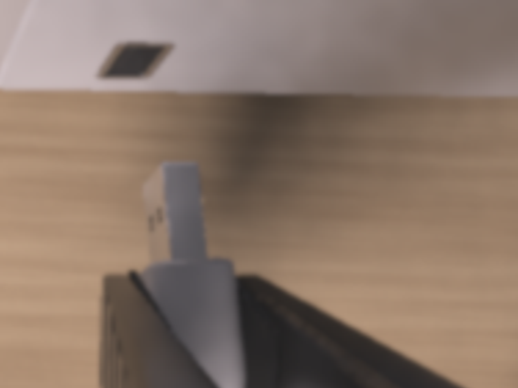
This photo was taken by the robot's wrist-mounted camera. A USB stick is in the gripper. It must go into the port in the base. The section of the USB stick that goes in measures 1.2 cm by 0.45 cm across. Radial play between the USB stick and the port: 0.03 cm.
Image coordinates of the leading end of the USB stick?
(169, 173)

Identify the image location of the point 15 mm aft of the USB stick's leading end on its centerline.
(181, 294)

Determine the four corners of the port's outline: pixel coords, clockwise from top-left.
(124, 44), (166, 45), (141, 77), (102, 76)

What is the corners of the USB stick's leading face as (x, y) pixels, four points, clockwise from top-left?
(160, 162), (198, 161), (177, 183), (142, 184)

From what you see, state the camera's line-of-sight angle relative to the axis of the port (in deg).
72°

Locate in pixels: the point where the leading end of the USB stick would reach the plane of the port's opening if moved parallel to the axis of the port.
(163, 72)

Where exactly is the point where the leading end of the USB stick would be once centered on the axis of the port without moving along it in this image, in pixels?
(139, 164)

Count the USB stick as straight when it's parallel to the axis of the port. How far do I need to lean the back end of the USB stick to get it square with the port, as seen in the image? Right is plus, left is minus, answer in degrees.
-2°

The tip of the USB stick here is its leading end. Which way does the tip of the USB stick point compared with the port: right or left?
Left

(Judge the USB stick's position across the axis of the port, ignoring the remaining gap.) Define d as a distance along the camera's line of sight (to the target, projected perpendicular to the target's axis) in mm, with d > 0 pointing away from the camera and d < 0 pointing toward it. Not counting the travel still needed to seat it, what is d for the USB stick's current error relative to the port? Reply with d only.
5

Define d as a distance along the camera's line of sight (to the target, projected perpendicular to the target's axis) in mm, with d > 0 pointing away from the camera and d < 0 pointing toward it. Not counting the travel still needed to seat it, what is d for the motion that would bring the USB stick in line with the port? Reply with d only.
-5

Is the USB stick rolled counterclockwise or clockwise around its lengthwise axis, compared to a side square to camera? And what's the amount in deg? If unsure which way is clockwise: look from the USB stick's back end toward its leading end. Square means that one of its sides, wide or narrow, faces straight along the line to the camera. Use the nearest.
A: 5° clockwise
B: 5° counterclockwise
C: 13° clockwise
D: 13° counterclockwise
C

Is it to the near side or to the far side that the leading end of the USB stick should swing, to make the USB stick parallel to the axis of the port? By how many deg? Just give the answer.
Far side, 1°

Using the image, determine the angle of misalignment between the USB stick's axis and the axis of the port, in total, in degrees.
2°
